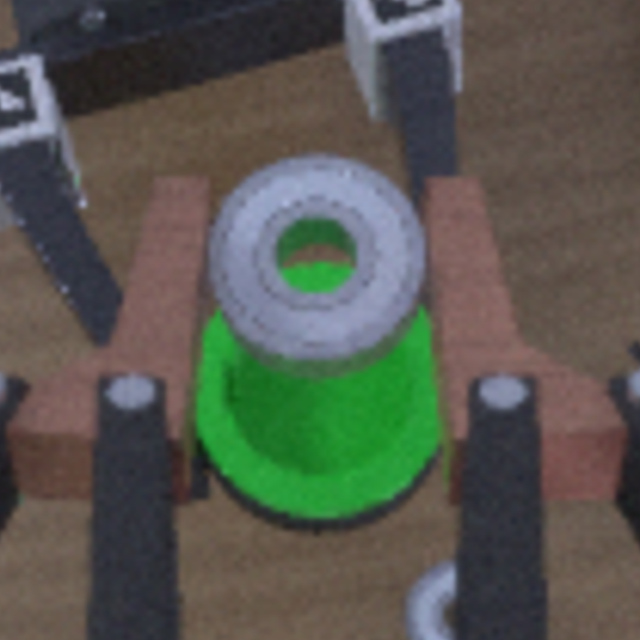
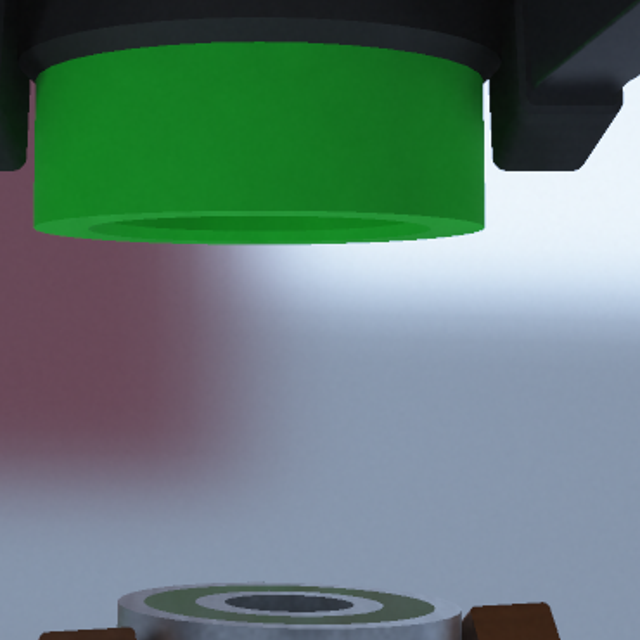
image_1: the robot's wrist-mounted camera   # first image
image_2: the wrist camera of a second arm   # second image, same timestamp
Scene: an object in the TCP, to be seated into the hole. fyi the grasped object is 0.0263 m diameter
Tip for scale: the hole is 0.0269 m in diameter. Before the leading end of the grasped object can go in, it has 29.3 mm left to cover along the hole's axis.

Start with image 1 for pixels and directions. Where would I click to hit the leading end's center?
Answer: [319, 280]
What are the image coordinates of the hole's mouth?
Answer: [320, 385]
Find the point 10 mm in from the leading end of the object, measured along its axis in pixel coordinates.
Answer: [316, 257]
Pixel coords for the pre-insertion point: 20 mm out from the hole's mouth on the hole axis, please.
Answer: [321, 358]
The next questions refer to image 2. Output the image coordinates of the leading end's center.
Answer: [289, 602]
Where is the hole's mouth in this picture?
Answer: [259, 230]
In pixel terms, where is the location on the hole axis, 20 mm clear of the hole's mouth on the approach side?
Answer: [259, 470]
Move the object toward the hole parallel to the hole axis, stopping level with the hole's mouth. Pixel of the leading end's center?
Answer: [288, 222]
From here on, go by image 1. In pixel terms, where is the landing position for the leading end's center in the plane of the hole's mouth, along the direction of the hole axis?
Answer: [318, 329]
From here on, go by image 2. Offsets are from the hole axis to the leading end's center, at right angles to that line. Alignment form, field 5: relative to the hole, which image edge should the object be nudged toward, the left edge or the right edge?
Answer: Left edge
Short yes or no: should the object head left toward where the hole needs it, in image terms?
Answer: Yes
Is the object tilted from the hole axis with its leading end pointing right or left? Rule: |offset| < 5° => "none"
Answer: none
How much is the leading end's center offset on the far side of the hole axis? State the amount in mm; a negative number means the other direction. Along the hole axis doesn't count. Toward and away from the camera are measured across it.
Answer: -8
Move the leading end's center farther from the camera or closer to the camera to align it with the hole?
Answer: Farther
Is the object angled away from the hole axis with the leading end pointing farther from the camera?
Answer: Yes
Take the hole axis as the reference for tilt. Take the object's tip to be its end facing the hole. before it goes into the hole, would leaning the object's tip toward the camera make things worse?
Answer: no
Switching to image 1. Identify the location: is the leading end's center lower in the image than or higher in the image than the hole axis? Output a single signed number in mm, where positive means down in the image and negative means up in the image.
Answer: -8
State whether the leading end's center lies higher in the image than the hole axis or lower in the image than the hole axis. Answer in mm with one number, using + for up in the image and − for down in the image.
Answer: 8
